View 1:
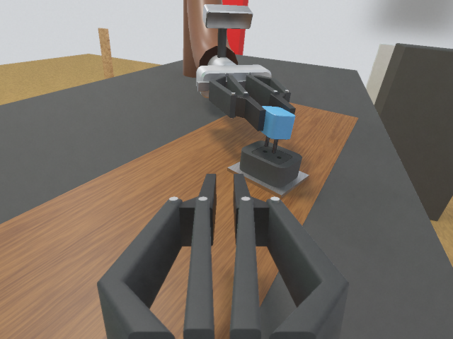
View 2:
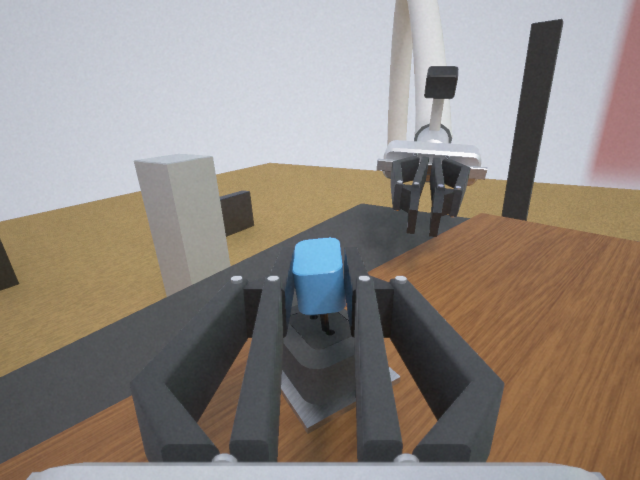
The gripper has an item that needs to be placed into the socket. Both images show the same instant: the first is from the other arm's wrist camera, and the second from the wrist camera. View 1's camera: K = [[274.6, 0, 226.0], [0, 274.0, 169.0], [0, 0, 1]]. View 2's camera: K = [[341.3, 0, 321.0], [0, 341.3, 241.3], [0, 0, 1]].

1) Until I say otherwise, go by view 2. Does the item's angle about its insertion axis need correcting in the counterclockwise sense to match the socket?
Yes.
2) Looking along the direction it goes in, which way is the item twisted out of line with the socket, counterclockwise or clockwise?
It's twisted 31° clockwise out of line.
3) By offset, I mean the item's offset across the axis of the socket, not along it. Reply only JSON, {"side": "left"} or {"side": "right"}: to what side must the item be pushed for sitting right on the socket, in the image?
{"side": "left"}
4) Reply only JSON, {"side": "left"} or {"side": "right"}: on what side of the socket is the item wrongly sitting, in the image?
{"side": "right"}
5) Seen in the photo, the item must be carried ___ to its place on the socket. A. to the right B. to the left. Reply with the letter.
B
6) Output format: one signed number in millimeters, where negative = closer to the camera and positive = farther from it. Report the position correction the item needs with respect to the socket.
2
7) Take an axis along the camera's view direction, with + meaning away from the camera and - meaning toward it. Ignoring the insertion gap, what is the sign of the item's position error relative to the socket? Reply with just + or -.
-
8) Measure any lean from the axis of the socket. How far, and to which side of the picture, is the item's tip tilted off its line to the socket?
4° to the right
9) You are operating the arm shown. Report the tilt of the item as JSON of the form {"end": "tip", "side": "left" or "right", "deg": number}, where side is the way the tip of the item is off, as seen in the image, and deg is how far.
{"end": "tip", "side": "right", "deg": 4}
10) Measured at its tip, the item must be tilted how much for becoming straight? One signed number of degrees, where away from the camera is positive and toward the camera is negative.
-4°
